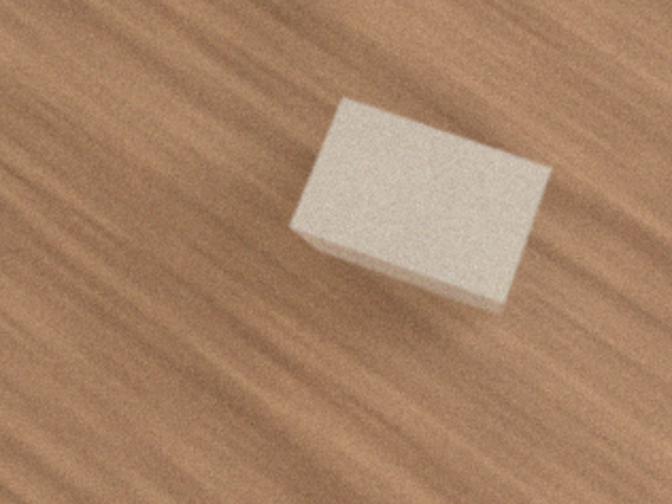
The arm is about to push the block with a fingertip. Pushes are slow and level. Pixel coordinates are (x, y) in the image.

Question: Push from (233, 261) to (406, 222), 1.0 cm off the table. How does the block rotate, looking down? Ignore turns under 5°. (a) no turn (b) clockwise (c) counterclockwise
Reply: a
